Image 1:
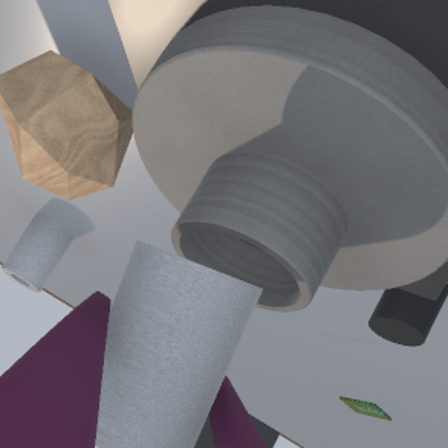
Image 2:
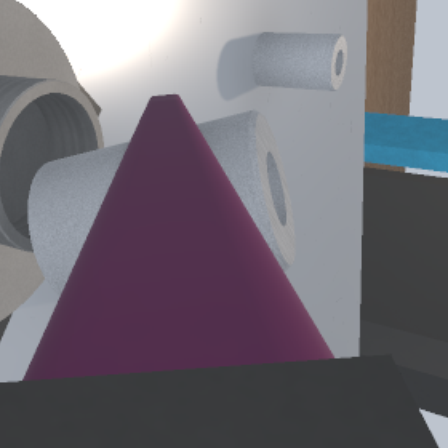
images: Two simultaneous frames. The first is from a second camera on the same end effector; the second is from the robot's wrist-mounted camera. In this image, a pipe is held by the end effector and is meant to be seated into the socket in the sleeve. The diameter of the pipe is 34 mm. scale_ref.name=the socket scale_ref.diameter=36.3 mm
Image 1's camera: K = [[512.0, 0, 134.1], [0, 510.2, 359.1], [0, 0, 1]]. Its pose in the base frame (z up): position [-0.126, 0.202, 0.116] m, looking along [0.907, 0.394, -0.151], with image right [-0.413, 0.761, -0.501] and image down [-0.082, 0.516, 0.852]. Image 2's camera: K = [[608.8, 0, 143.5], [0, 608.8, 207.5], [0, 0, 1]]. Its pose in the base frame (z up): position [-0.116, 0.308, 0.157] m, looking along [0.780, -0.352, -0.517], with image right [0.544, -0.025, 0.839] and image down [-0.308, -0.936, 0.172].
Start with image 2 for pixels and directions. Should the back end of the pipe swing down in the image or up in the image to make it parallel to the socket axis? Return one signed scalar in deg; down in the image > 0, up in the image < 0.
22
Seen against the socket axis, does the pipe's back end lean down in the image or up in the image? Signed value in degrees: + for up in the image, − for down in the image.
22
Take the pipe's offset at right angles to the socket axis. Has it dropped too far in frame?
Yes
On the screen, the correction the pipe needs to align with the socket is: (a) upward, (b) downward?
(a) upward
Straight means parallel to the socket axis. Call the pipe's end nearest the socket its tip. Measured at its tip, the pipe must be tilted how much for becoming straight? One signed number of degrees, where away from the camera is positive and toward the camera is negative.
+7°
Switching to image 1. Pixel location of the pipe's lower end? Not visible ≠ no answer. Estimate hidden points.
(199, 264)
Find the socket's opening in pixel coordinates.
(237, 270)
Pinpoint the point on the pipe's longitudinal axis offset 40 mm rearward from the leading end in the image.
(142, 404)
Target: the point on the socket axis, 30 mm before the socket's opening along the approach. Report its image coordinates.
(184, 363)
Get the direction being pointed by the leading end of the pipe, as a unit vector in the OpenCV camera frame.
[0.36, -0.91, -0.22]
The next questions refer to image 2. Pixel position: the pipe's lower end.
(68, 231)
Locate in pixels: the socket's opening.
(53, 168)
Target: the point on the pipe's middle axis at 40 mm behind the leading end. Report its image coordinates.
(230, 198)
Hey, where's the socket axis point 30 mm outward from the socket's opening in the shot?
(158, 187)
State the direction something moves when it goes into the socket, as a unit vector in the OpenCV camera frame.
[-0.84, -0.17, 0.52]
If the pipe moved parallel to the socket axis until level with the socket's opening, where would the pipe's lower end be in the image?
(44, 224)
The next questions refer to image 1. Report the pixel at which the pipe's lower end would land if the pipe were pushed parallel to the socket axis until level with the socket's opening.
(214, 238)
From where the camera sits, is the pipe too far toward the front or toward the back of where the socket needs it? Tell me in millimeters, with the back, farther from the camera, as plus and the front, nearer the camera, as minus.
-10.4 mm
